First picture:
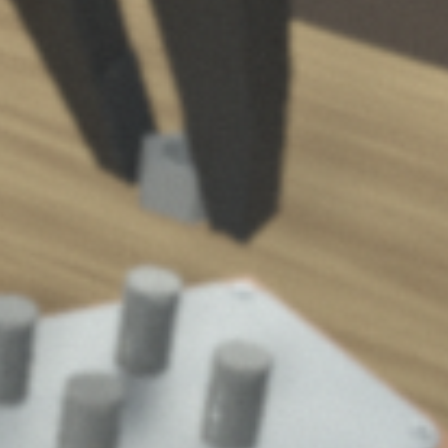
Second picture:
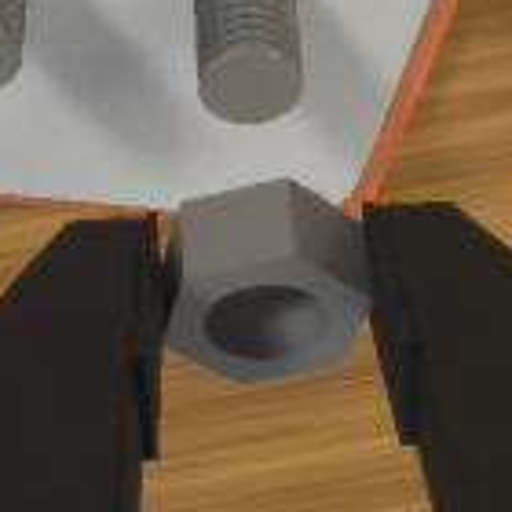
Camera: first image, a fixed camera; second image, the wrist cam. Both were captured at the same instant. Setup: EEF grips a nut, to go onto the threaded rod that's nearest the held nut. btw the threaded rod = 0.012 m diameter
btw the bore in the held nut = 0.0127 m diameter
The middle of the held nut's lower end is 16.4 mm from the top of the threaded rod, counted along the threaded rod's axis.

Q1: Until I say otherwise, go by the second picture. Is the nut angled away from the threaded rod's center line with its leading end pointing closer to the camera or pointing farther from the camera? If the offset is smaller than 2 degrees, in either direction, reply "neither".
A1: neither

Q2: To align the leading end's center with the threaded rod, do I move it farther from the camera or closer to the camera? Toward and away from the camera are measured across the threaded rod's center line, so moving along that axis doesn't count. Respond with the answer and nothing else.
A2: Closer

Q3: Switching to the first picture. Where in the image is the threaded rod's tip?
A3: (154,280)

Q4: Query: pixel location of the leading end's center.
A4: (186,199)

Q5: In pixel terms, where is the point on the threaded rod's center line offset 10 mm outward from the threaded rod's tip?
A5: (160,236)

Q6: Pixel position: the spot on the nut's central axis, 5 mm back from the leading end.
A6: (190,177)

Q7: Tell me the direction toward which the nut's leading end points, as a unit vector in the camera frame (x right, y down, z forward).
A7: [-0.09, 0.89, 0.45]

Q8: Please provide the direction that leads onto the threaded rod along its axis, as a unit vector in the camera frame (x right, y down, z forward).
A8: [-0.09, 0.89, 0.45]

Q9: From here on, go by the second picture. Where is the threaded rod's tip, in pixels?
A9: (251,90)

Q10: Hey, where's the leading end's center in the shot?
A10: (260,244)

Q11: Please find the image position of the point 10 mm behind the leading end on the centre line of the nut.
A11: (266,322)

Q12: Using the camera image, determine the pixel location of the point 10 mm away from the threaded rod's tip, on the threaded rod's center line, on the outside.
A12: (256,157)

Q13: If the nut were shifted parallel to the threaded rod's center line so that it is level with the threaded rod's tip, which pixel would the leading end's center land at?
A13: (252,130)

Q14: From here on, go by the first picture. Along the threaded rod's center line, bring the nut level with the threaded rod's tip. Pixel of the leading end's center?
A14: (175,272)
